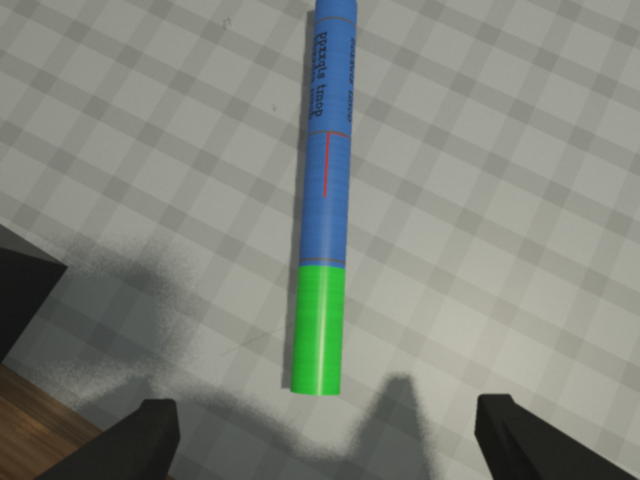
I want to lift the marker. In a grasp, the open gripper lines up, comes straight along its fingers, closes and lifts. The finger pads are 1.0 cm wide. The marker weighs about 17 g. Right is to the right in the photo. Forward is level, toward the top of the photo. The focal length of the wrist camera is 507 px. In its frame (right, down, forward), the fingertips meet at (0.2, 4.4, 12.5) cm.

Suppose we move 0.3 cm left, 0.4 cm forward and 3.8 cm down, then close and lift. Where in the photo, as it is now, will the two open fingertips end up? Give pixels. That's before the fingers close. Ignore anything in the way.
(202, 388) and (428, 384)

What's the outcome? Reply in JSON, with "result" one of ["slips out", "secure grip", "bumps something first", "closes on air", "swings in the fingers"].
{"result": "secure grip"}
